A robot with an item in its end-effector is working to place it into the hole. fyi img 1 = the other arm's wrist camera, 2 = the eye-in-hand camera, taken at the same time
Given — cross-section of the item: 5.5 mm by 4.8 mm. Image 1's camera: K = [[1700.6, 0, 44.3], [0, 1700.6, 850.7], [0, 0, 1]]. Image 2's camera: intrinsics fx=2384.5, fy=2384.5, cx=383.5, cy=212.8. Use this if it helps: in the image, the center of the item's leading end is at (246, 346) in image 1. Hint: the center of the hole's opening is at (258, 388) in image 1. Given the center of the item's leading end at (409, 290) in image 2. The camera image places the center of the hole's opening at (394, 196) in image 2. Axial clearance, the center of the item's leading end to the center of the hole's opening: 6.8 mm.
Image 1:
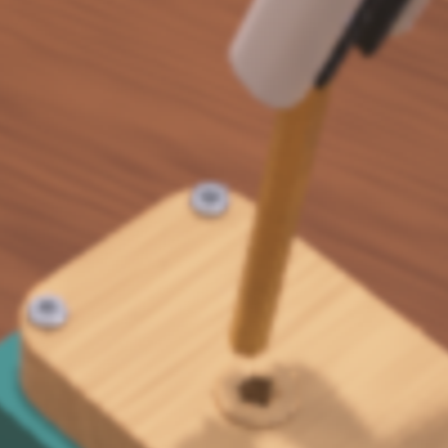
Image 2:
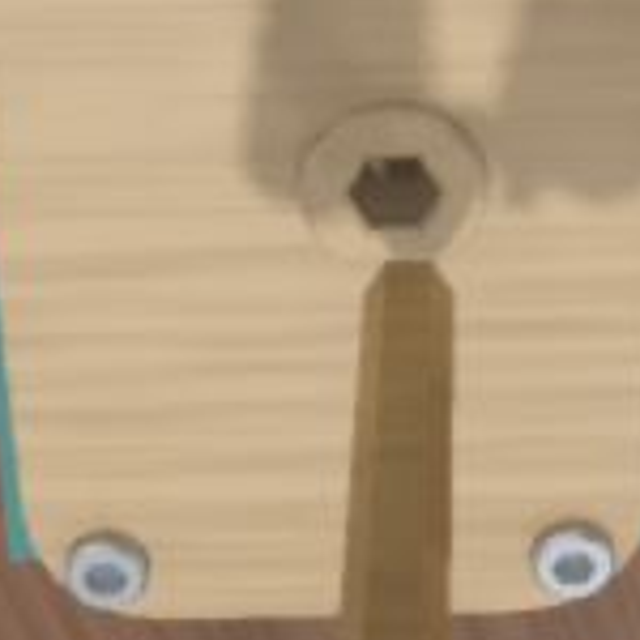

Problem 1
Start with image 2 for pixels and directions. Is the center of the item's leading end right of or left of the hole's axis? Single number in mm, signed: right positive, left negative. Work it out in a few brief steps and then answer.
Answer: Tip at (409, 290), hole at (394, 196)
Gap along the axis ≈ 6.8 mm
Pushed straight in, it lands at (407, 232)
Its miss has a component of 11.4 px right
Scale that way ≈ 15.96 px/mm
Offset = 11.4 / 15.96 = 0.7 mm
Answer: 0.7
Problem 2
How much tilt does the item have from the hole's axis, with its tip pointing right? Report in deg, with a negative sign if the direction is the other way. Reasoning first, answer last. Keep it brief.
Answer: Tip at (409, 290)
30 mm back along its center line: (395, 608)
If it were straight, that would be at (423, 618)
The difference has a component of 27.8 px left
At about 20.14 px/mm, that's 27.8 / 20.14 = 1.4 mm
Its rear end leans asin(1.4 / 30) = 3° that way, so its tip points right
Answer: 3
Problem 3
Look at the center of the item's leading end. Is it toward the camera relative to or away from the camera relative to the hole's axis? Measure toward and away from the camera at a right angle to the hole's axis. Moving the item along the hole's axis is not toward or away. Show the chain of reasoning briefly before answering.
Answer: Image 2: tip at (409, 290), hole at (394, 196)
Image 1: tip at (246, 346), hole at (258, 388)
Let g be the gap along the axis, d the offset away from image 2's camera, and s the offset to the right in image 2
s ≈ 0.7 mm
In image 2 it looks 5.7 mm out along the axis: 0.51 g + 0.86 d = 5.7
In image 1 it looks -2.6 mm across the axis (right is positive): -0.82 d - 0.58 s = -2.6
Solving: g = 6.7 mm, d = 2.7 mm
Answer: away
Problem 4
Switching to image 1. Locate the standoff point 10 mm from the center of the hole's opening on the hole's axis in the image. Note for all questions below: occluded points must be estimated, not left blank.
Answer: (267, 337)
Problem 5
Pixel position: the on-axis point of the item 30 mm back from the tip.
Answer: (288, 165)
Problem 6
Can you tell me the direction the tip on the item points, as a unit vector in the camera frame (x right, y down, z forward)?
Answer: [-0.06, 0.45, 0.89]
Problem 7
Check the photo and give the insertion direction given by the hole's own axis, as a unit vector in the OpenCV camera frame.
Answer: [-0.01, 0.44, 0.90]
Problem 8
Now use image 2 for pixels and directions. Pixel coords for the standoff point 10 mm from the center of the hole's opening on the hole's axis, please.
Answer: (397, 283)
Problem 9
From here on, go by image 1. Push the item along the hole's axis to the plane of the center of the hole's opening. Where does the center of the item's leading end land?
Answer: (240, 380)
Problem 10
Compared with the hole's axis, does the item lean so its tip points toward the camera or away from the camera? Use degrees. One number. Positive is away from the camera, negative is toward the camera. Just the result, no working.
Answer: -1
